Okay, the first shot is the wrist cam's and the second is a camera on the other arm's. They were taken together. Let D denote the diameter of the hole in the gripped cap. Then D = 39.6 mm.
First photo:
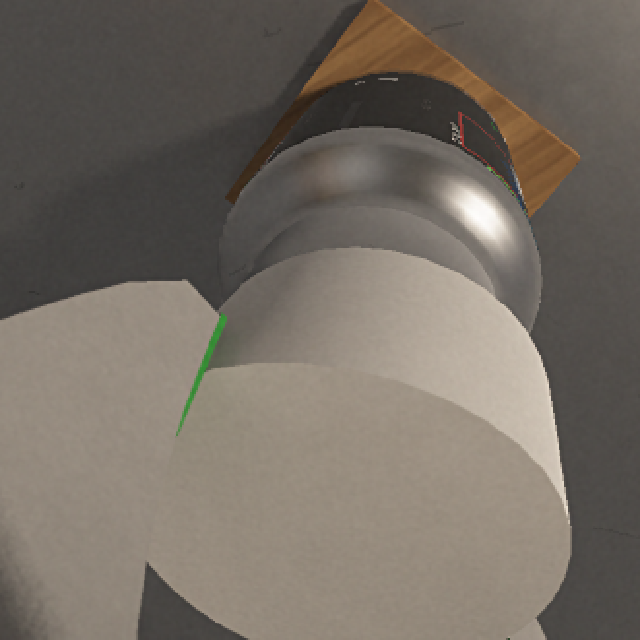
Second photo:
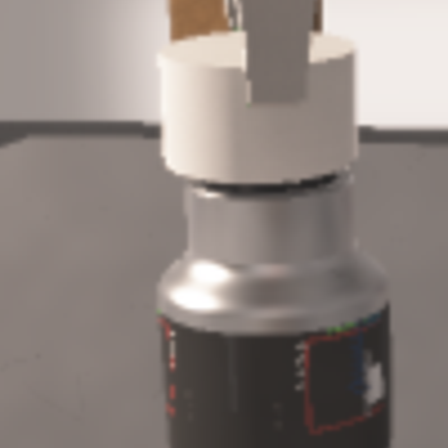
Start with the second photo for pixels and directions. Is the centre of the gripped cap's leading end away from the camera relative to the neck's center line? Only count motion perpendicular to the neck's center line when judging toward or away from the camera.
Yes

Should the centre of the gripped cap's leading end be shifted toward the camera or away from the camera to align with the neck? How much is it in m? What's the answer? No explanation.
Toward, 0.0011 m

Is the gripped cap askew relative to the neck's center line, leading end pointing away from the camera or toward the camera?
Away
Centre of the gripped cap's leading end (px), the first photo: (370, 406)
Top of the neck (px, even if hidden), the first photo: (358, 382)
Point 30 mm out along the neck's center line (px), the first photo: (322, 561)
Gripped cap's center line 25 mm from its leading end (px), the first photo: (331, 549)
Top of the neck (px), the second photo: (269, 177)
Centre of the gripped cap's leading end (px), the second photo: (261, 156)
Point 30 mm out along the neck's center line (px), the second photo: (265, 46)
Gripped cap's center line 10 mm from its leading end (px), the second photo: (259, 113)
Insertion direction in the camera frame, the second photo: [0.01, 0.97, 0.24]
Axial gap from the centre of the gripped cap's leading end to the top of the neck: 0.0048 m
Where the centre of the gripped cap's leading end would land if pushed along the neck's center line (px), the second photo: (261, 177)
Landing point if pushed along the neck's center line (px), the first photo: (373, 383)
